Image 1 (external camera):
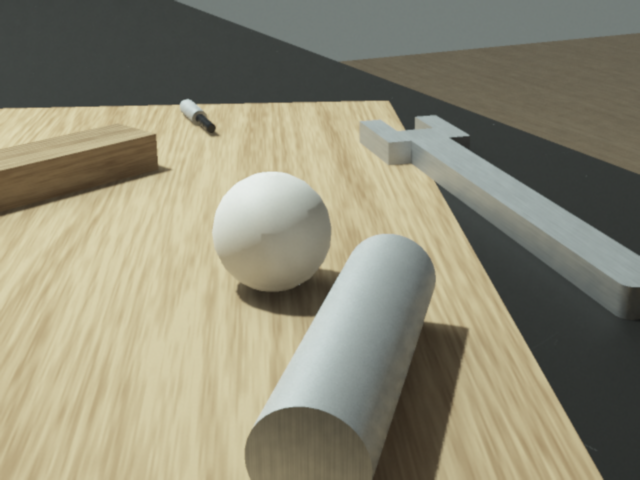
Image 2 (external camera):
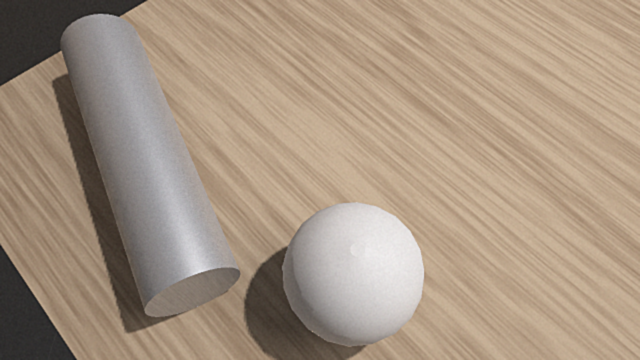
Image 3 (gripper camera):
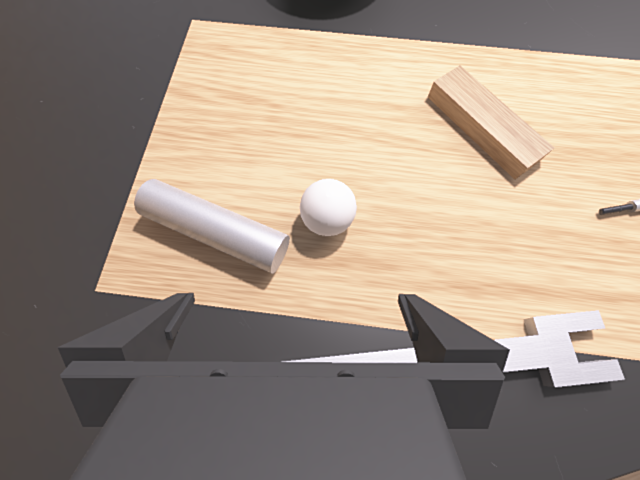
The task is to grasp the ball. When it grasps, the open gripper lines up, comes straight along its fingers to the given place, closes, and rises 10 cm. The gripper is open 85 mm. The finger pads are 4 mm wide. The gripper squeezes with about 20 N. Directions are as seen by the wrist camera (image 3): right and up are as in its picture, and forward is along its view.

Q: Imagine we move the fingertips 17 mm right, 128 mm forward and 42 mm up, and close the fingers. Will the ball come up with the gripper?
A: No

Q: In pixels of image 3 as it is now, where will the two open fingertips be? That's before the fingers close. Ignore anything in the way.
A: (275, 217) and (381, 217)

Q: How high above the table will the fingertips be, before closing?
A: 37 mm

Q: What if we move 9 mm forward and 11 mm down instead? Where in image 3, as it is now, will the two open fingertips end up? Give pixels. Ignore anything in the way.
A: (202, 317) and (392, 318)

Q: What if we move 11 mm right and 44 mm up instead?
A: (221, 190) and (424, 191)
